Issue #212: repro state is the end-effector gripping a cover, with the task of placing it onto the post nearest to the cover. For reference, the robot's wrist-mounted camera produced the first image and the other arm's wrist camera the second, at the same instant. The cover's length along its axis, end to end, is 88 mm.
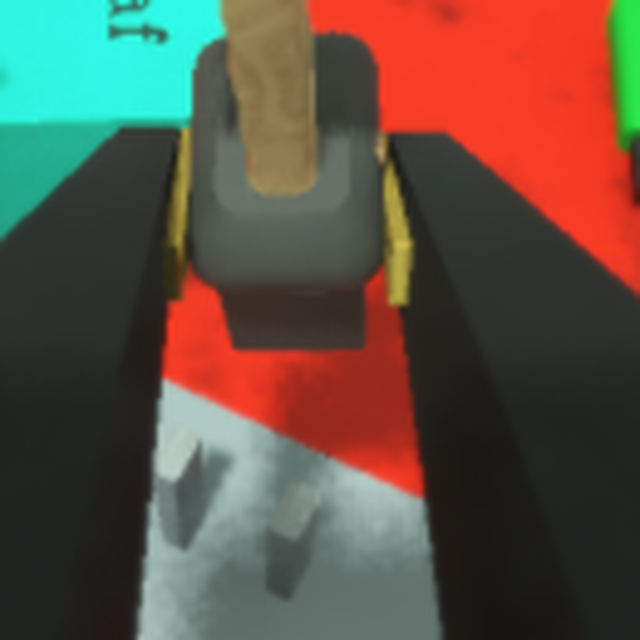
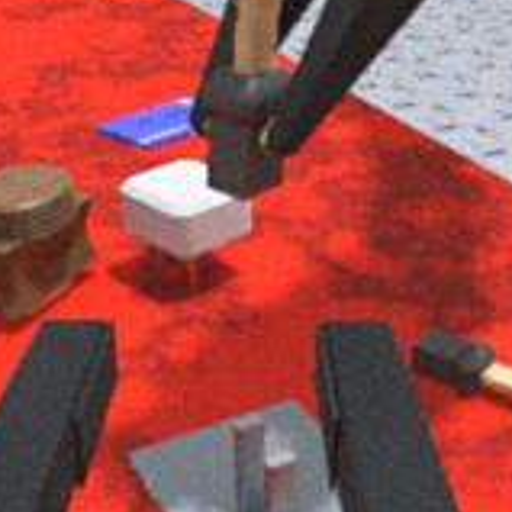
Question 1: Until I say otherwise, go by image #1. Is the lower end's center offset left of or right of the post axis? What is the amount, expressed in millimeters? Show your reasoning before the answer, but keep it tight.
Lower end at (298, 271), post at (295, 509)
Gap along the axis ≈ 66.7 mm
Pushed straight on, it lands at (280, 501)
Its miss has a component of 15.5 px left
Scale that way ≈ 7.72 px/mm
Offset = 15.5 / 7.72 = 2.0 mm
Answer: 2.0 mm left

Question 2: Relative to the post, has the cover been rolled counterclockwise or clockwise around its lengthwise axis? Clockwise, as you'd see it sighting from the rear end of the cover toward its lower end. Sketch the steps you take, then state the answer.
Across its lower end, its midline runs from (232, 272) to (365, 269)
Matched to the post, that would run from (239, 245) to (359, 297)
So it's rolled about 26° counterclockwise
Answer: Counterclockwise

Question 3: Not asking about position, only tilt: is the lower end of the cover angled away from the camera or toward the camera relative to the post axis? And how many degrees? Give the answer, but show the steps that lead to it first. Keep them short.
Lower end at (298, 271)
30 mm back along its center line: (278, 98)
If it were straight, that would be at (313, 69)
The difference has a component of 29.6 px toward the camera
At about 12.34 px/mm, that's 29.6 / 12.34 = 2.4 mm
Its rear end leans asin(2.4 / 30) = 5° that way, so its lower end points away from the camera
Answer: 5° away

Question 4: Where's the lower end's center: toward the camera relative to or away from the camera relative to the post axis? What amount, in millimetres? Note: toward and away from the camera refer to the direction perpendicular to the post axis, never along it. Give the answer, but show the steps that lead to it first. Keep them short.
Image #1: lower end at (298, 271), post at (295, 509)
Image #2: lower end at (244, 186), post at (247, 421)
Let g be the gap along the axis, d the offset away from image #1's camera, and s the offset to the right in image #1
s ≈ -2.0 mm
In image #1 it looks 20.3 mm out along the axis: 0.29 g + 0.96 d + 0.02 s = 20.3
In image #2 it looks 52.2 mm out along the axis: 0.8 g - 0.44 d + 0.41 s = 52.2
Solving: g = 66.8 mm, d = 1.0 mm
Answer: 1.0 mm away

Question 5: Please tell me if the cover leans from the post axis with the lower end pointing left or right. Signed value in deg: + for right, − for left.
4
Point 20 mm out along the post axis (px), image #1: (301, 460)
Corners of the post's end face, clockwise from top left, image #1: (293, 477), (323, 491), (297, 542), (267, 527)
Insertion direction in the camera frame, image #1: [0.00, 0.51, 0.86]
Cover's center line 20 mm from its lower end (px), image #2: (251, 97)
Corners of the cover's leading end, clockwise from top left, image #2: (203, 187), (243, 171), (283, 185), (244, 202)
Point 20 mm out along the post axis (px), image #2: (245, 357)
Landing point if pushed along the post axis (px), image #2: (251, 426)

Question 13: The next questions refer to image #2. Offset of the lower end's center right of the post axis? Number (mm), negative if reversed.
0.9

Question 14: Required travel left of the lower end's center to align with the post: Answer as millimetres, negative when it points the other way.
0.9
